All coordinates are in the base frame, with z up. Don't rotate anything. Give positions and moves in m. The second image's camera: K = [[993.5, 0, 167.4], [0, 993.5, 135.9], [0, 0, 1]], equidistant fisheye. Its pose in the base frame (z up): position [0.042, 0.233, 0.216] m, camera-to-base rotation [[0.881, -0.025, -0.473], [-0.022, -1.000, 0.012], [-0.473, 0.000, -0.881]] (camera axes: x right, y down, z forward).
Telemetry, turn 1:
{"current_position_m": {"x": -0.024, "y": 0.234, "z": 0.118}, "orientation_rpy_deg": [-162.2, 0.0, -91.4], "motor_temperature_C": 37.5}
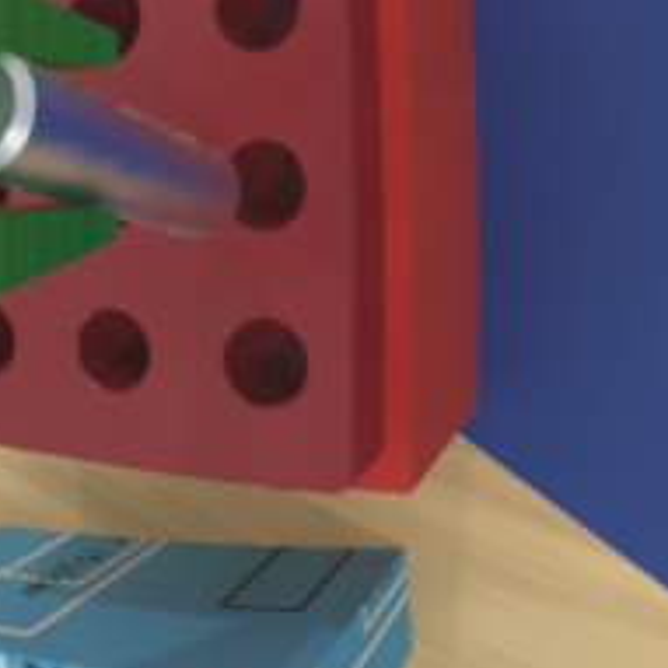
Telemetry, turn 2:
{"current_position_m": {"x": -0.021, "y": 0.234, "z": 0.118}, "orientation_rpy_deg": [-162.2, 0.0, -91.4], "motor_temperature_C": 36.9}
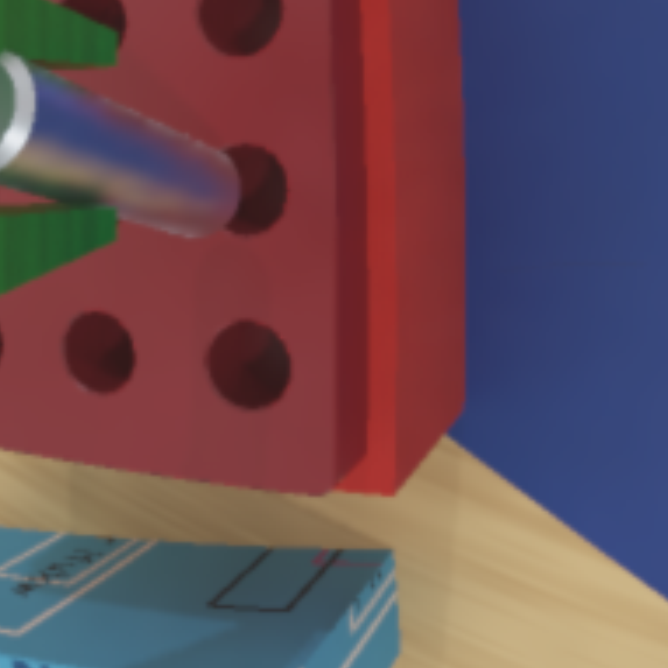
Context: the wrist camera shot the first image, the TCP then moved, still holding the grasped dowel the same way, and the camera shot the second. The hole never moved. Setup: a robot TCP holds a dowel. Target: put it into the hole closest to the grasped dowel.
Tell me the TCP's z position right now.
0.118 m

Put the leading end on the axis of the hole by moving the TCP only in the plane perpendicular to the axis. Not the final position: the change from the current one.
{"x": 0.002, "y": 0.000, "z": 0.000}

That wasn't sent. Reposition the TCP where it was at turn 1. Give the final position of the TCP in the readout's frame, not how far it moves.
{"x": -0.024, "y": 0.234, "z": 0.118}
